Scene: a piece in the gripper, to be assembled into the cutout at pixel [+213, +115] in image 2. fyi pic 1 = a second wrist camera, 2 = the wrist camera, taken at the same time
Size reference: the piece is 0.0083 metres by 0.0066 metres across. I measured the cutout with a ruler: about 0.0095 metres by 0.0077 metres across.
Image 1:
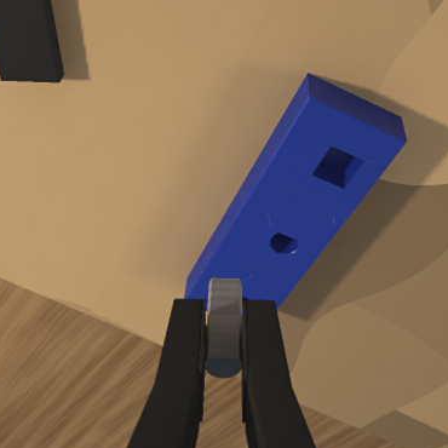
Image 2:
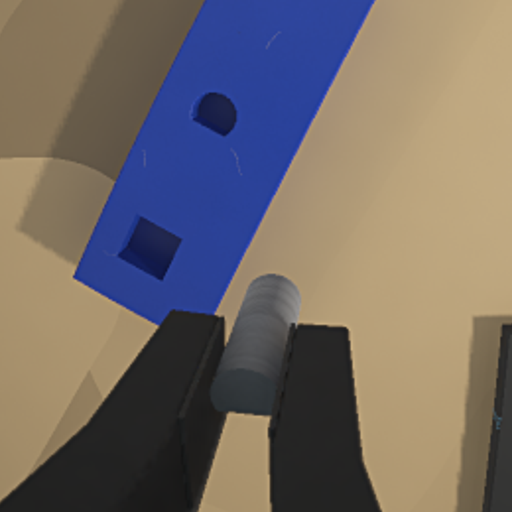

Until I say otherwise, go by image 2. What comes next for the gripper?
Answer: Tilt the piece's back end 3 degrees to the right and 5 degrees toward the top of the picture, pivoting on its tip. Twist it 24 degrees clockwise, as seen from its back end. Shift the piece 15 mm to the left and 23 mm toward the top of the picture. Then push it straight in.
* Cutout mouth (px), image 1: [284, 243]
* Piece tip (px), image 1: [225, 285]
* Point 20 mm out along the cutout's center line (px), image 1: [284, 287]
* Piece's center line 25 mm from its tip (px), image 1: [223, 356]
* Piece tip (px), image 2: [273, 298]
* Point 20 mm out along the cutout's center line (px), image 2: [195, 127]
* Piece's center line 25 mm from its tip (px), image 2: [248, 386]
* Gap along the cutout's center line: 43 mm
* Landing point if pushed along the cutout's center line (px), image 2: [289, 226]
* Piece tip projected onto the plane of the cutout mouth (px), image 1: [234, 184]
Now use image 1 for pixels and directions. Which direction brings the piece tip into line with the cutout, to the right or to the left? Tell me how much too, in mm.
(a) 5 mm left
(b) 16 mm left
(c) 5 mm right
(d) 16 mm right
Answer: d
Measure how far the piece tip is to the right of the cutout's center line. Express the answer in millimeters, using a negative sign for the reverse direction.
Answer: -16
